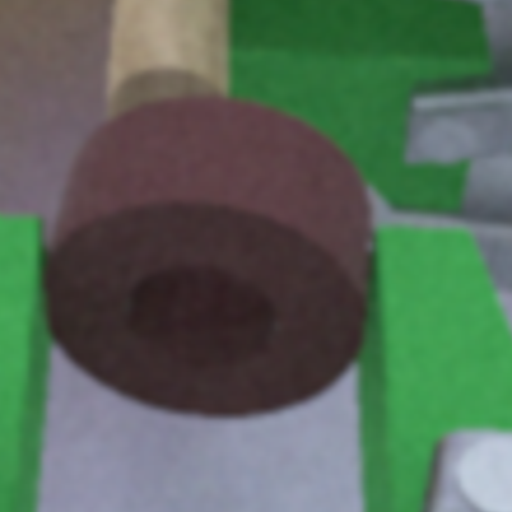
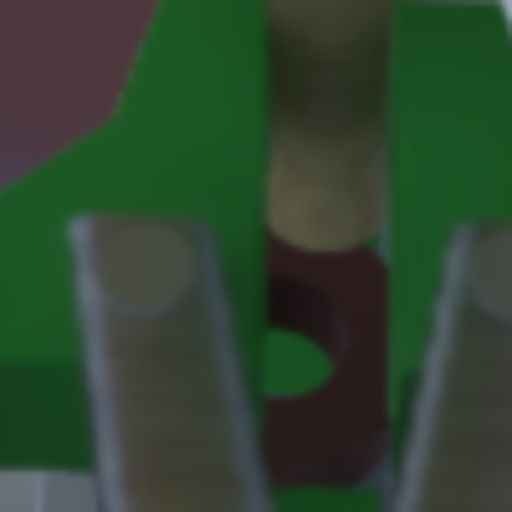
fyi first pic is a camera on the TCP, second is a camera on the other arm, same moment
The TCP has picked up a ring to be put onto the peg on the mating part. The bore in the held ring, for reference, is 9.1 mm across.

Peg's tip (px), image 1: (167, 111)
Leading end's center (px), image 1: (218, 209)
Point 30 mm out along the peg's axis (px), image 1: (152, 479)
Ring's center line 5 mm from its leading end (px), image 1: (209, 267)
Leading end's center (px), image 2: (279, 336)
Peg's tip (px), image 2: (325, 197)
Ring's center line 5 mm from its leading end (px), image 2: (277, 364)
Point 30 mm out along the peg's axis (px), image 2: (318, 414)
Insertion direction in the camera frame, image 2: [-0.01, -0.59, -0.81]
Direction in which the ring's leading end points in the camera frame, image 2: [0.03, -0.50, -0.86]
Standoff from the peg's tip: 12 mm
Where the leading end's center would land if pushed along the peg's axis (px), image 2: (278, 242)
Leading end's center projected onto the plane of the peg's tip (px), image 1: (219, 82)
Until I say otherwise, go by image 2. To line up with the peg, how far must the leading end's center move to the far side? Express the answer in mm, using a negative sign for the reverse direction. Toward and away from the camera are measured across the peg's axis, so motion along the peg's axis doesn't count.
4
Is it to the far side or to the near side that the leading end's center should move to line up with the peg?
Far side
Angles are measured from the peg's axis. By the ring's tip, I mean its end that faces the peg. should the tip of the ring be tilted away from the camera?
yes
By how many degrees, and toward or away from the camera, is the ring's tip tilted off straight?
6 degrees, toward the camera.
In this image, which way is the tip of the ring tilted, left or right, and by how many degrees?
Right, 2 degrees
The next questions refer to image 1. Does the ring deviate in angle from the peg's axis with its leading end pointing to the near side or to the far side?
Far side
